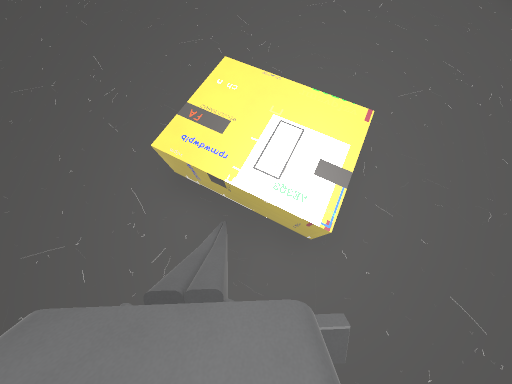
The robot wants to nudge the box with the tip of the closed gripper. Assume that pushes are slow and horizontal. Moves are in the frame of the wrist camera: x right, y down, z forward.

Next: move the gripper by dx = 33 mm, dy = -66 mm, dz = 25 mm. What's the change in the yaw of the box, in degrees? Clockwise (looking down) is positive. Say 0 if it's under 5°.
0

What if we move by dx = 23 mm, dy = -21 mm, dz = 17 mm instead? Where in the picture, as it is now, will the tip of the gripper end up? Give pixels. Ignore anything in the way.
(250, 203)

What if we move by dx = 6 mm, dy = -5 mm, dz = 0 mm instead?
(230, 222)

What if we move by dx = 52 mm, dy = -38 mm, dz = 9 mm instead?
(280, 186)

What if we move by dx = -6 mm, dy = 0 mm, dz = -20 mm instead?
(212, 232)
